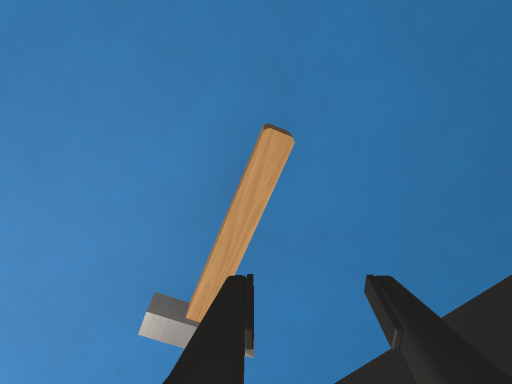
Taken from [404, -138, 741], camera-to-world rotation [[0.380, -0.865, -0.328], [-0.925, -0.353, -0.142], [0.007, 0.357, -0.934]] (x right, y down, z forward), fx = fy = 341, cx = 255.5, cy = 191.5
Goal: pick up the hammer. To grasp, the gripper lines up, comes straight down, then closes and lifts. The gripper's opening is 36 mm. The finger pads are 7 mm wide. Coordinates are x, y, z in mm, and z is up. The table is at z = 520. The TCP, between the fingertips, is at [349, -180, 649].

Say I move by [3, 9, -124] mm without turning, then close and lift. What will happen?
It swings in the fingers, since they grip too far from its center of mass.

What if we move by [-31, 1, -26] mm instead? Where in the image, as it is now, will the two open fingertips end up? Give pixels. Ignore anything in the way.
[222, 302] and [307, 302]

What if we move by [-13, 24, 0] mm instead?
[169, 290] and [279, 291]
